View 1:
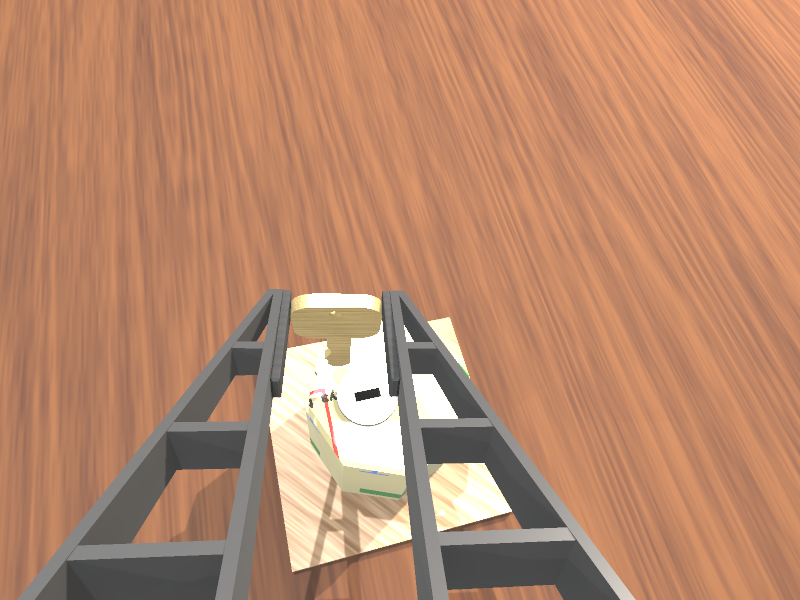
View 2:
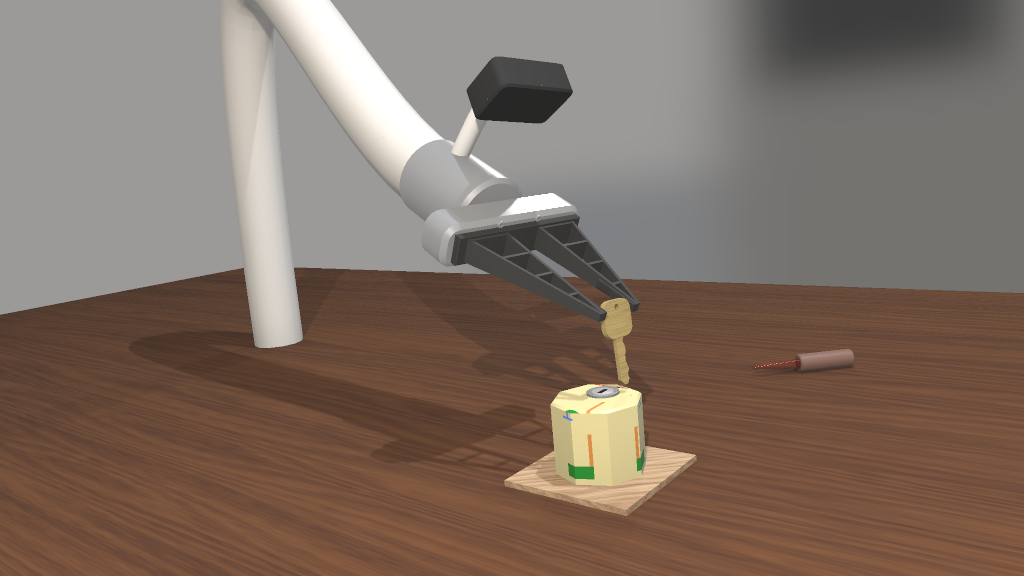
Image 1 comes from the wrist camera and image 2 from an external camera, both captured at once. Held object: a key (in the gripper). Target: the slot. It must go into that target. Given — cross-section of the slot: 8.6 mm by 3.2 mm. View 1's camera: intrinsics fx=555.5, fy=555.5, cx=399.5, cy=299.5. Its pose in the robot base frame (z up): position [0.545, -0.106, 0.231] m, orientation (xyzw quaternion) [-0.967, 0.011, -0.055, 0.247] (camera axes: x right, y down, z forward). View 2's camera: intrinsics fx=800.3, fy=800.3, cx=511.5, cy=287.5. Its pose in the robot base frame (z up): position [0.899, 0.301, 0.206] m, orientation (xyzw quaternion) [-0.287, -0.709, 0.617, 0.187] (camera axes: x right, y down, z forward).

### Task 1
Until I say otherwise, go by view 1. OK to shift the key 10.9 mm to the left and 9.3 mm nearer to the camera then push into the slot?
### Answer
Not yet. That move goes the wrong way. Swing the key's back end 6° further from the camera, pivoting on its lower end. Roll it 12° anticlockwise, as seen from its back end. Shift the key 10.9 mm to the right and 9.3 mm nearer to the camera. Then guide it straight in.
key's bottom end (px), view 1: (337, 362)
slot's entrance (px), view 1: (367, 394)
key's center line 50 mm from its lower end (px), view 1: (336, 305)
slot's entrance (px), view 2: (602, 391)
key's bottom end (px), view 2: (625, 383)
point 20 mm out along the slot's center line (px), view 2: (600, 360)
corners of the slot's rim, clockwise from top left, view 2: (596, 392), (604, 388), (608, 389), (601, 393)
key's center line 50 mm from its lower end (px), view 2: (614, 305)
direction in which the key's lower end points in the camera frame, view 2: [0.15, 0.98, 0.09]
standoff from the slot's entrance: 3.9 mm
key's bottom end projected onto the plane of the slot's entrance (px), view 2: (625, 389)
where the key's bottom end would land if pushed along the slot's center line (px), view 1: (337, 366)
